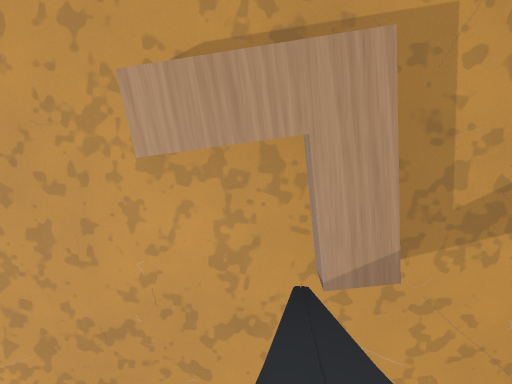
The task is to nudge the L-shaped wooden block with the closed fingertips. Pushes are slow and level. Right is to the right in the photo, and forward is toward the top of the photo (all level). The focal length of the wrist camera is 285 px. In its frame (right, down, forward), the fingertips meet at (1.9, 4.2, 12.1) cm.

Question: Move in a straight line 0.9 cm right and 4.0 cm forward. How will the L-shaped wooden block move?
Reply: It slides, and turns counterclockwise by about 10° (seen from above).
